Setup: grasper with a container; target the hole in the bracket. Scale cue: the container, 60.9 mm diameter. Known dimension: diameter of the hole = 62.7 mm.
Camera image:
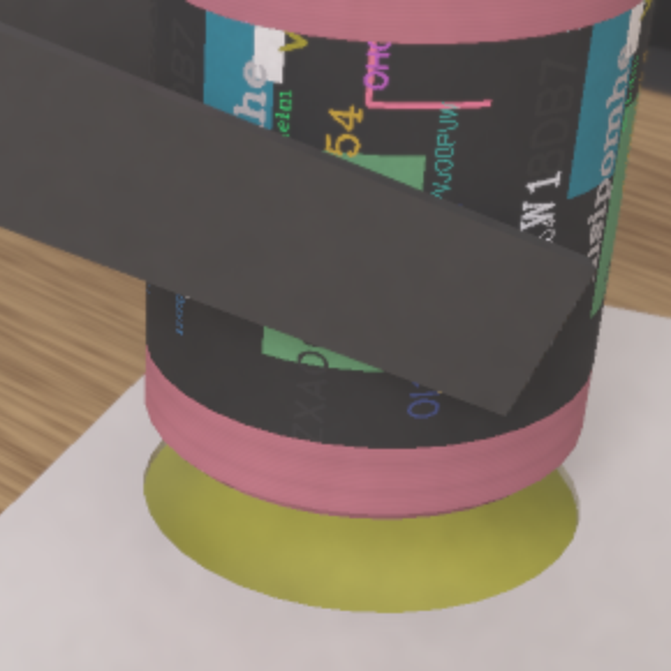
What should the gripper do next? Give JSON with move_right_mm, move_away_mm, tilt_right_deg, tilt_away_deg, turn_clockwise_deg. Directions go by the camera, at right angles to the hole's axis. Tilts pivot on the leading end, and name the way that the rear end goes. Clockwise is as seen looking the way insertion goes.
{"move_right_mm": 0.8, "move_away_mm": 0.3, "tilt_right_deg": 0, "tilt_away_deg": 0, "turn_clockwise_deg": 0}
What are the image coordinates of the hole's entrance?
(358, 486)
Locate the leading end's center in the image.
(359, 409)
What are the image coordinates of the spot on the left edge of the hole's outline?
(145, 469)
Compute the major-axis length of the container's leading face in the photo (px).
407 px
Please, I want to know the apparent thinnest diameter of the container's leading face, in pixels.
199 px
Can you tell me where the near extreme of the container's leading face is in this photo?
(349, 517)
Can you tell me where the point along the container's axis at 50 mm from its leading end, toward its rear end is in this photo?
(390, 64)
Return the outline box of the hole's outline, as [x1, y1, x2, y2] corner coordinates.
[143, 382, 577, 612]
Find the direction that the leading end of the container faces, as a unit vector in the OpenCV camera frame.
[0.02, 0.83, 0.56]
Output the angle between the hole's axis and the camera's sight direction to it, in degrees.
58°
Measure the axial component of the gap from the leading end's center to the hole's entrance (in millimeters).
13.0 mm
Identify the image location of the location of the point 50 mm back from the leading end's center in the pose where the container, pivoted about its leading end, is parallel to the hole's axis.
(390, 63)
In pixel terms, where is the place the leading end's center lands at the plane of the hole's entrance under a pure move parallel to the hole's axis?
(352, 487)
